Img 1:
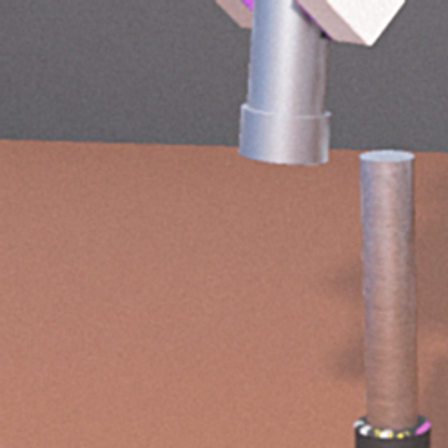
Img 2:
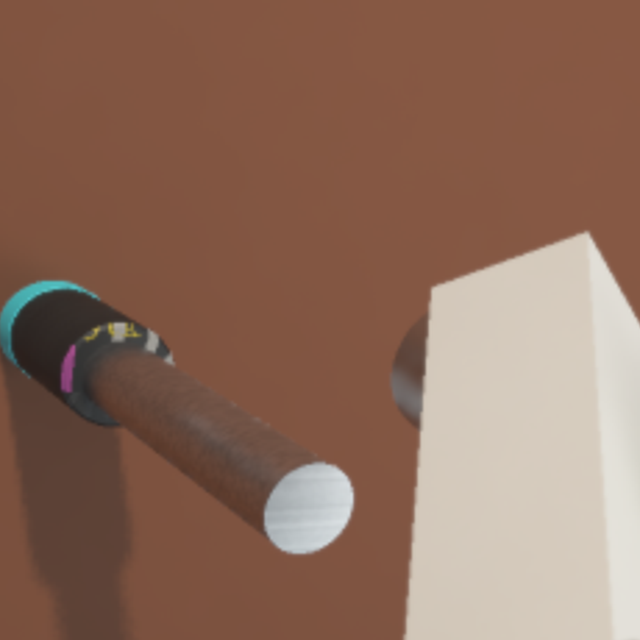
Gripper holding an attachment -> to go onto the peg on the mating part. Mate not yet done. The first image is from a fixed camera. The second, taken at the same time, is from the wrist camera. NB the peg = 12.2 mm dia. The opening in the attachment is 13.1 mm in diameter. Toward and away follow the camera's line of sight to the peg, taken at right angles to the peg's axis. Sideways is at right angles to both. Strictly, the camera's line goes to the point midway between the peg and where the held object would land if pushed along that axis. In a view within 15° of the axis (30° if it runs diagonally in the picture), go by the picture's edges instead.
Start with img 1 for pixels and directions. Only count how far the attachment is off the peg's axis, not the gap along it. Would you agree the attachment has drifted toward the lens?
Yes
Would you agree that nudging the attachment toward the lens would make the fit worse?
Yes
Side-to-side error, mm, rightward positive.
-22.7 mm
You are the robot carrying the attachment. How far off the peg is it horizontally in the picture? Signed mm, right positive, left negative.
-22.7 mm
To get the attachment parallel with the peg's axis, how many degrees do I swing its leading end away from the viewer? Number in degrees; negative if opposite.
+3
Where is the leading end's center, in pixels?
[283, 157]
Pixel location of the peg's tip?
[386, 156]
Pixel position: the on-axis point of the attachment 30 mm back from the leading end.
[292, 17]
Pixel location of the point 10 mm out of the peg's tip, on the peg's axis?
[386, 111]
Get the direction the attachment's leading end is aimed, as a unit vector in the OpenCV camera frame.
[-0.11, 0.96, 0.27]
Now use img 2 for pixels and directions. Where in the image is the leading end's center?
[456, 367]
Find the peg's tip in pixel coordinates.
[310, 508]
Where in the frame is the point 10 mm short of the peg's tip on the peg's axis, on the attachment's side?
[351, 537]
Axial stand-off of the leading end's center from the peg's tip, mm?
2.5 mm
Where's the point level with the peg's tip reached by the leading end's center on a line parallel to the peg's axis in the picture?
[445, 362]
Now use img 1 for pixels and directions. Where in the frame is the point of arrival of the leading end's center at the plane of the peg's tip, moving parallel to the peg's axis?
[283, 169]
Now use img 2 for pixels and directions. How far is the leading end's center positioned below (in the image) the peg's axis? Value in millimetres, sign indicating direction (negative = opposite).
-25.1
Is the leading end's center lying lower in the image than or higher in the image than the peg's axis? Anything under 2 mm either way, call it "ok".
higher
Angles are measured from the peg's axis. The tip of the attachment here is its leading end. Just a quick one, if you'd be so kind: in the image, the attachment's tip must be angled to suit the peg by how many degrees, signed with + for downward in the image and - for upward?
+6°
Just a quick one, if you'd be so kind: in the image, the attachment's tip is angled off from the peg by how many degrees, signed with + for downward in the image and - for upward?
-6°
